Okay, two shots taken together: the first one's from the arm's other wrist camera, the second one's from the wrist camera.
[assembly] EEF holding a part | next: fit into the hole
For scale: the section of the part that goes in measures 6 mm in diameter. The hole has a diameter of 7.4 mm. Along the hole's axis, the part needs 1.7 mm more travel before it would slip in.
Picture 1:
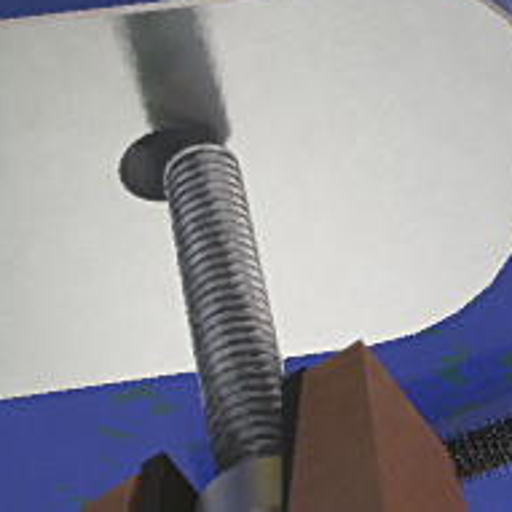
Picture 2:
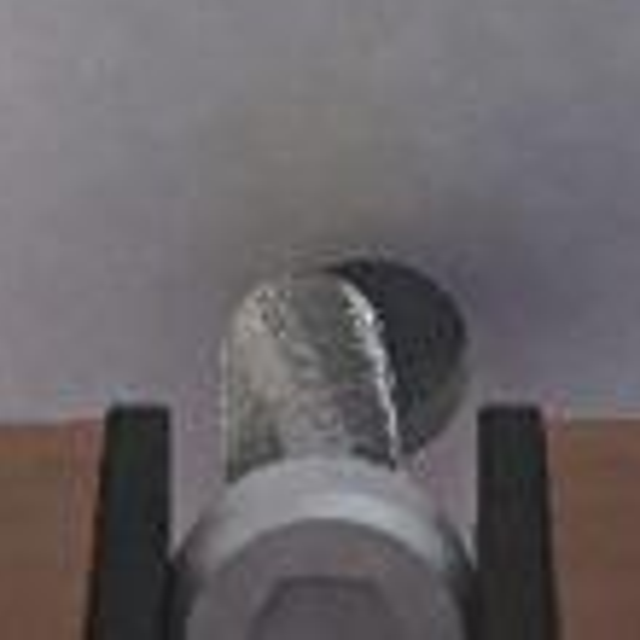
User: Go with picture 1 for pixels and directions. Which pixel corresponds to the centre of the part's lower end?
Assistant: (201, 171)

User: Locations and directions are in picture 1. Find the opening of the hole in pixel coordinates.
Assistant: (167, 165)

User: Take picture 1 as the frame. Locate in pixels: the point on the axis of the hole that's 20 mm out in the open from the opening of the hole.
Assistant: (207, 362)

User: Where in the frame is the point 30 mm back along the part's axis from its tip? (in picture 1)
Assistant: (263, 491)

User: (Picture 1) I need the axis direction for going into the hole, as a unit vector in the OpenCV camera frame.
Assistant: [-0.21, -0.54, 0.82]

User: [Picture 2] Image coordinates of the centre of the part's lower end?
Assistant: (305, 352)

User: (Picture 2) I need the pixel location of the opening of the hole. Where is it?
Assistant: (369, 362)

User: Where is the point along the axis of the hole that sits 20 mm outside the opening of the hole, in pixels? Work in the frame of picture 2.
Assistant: (373, 518)

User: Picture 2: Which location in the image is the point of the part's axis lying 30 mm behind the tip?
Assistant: (320, 602)

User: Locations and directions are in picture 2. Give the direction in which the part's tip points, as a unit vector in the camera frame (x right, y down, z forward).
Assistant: [-0.06, 0.01, 1.00]

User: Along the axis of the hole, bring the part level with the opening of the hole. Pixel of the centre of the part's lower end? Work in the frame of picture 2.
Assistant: (305, 340)

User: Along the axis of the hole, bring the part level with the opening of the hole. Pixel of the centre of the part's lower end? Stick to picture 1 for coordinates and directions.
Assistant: (198, 155)

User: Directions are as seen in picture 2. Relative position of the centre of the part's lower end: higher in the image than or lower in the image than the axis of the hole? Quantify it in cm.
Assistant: higher, 0.08 cm

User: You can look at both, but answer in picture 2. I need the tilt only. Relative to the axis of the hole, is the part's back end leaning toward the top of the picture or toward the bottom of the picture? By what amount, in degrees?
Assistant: 0°

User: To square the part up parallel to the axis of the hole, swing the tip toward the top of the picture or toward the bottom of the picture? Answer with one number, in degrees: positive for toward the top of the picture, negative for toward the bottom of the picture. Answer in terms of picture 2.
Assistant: 0

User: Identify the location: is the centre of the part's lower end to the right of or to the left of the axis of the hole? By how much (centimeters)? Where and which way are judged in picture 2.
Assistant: left, 0.23 cm

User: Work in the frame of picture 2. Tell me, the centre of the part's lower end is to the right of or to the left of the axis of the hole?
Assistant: left

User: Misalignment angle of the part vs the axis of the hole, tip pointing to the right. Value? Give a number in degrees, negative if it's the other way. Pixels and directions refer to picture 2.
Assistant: -1

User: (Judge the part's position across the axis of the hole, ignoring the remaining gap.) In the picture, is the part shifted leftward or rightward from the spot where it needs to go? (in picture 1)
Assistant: It's shifted rightward.
